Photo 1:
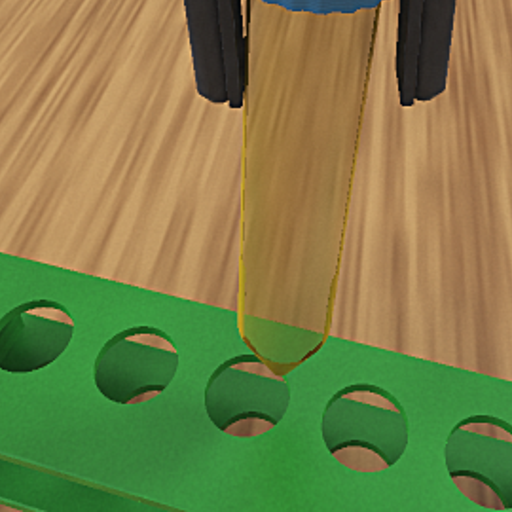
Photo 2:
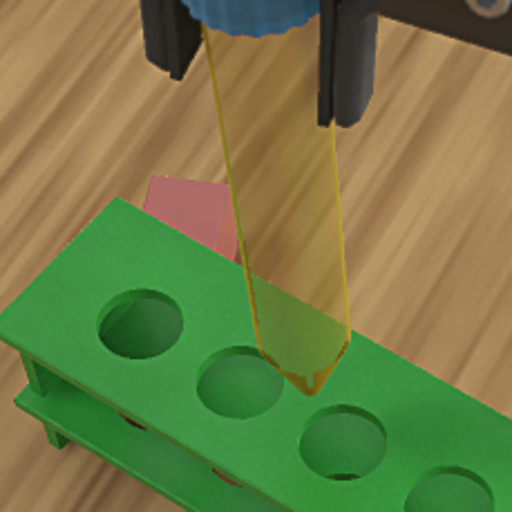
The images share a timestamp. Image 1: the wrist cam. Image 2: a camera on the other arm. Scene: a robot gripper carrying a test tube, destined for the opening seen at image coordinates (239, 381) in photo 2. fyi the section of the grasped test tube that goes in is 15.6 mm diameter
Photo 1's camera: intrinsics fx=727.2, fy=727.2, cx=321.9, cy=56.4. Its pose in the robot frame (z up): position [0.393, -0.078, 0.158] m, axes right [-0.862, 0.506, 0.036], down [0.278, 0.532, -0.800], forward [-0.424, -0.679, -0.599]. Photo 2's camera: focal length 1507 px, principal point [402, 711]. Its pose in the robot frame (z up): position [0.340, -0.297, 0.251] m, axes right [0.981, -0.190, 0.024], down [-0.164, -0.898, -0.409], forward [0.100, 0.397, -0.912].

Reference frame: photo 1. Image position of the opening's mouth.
[365, 425]
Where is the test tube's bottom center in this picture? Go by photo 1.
[280, 365]
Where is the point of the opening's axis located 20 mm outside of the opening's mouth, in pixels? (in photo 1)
[373, 366]
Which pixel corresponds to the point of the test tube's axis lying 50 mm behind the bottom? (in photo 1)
[298, 167]
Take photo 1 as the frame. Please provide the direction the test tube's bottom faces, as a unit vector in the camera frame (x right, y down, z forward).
[-0.08, 0.80, 0.59]
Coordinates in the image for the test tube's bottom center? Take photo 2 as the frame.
[310, 387]
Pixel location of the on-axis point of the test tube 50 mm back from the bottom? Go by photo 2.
[282, 171]
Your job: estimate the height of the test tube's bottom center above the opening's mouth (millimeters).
12 mm
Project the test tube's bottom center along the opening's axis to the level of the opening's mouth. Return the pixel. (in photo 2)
[312, 427]
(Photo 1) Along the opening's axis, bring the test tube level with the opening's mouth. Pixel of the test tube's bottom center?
[280, 400]
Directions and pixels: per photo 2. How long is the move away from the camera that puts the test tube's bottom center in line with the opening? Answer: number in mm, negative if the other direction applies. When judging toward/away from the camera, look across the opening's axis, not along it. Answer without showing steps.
11
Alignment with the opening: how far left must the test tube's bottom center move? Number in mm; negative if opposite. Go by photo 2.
12
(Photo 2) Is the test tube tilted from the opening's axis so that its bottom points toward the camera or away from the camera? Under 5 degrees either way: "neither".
neither
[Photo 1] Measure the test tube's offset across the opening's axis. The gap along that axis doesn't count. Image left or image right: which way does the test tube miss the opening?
Image left
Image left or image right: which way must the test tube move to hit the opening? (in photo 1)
Image right
